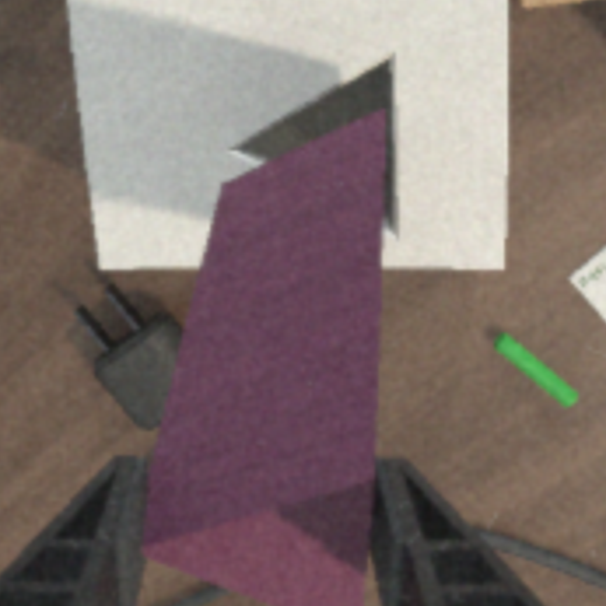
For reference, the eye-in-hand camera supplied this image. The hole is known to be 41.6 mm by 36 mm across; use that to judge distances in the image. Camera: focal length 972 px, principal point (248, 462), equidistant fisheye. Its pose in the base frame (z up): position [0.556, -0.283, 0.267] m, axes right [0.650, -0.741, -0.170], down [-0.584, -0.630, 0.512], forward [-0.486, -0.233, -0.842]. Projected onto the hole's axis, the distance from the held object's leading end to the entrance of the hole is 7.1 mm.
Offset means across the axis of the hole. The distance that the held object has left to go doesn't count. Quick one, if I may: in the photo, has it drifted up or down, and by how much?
Down, 7.3 mm

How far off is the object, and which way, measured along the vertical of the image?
7.3 mm toward the bottom

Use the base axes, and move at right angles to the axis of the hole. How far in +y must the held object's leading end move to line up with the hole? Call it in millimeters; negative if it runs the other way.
3.5

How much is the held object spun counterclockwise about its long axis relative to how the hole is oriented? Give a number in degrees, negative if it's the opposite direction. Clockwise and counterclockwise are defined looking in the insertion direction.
-4

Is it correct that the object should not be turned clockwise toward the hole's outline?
Yes

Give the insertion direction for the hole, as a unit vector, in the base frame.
[0.00, 0.00, -1.00]

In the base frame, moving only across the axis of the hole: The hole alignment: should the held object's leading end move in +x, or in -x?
+x

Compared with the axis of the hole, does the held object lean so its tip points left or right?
Left

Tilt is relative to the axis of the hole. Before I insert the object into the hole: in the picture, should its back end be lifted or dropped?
Lifted

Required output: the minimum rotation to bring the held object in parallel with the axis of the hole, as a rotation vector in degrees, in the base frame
[-14, 12, 0]

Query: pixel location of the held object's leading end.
(328, 186)

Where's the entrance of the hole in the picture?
(339, 148)

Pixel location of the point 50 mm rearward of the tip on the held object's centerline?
(312, 336)

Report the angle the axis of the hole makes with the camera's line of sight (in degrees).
13°

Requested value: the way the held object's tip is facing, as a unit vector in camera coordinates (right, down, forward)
[0.12, -0.76, 0.64]

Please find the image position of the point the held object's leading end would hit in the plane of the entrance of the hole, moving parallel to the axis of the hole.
(331, 179)

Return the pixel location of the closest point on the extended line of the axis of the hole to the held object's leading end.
(337, 155)

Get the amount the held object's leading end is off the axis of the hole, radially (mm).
7.5 mm
